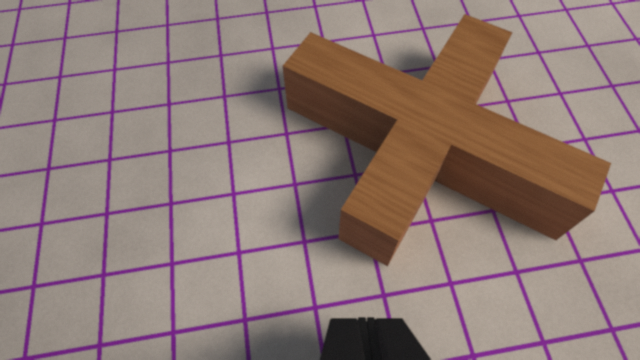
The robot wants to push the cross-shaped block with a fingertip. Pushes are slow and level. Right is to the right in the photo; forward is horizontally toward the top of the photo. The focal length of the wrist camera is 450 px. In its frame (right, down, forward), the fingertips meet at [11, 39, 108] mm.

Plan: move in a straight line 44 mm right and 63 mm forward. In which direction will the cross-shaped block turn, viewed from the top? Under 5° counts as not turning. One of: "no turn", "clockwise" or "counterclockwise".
counterclockwise

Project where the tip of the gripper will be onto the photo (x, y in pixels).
[502, 126]

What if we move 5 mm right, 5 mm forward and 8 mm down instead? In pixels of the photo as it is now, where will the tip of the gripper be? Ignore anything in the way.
[379, 329]

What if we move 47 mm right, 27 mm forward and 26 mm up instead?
[585, 193]

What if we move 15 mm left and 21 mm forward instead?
[302, 259]
